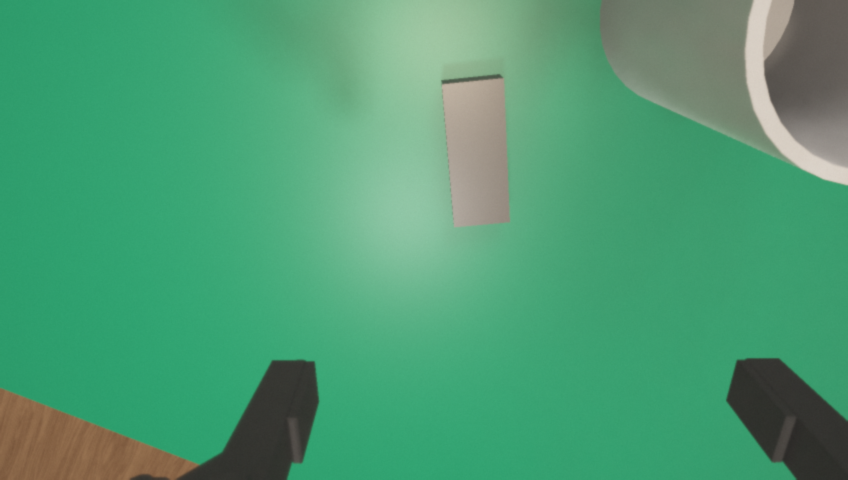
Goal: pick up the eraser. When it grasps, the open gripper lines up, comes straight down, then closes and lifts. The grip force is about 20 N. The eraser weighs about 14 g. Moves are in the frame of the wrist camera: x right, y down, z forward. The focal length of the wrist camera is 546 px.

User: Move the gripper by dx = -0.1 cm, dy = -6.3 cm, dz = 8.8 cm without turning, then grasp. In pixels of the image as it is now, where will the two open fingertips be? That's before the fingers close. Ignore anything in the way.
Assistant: (356, 168) and (604, 166)

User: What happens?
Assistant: It's held firmly, and lifts cleanly.

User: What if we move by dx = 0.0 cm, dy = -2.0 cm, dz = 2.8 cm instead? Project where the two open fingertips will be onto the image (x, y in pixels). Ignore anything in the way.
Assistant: (336, 288) and (676, 287)

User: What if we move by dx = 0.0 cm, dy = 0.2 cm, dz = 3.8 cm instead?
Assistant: (341, 354) and (661, 353)
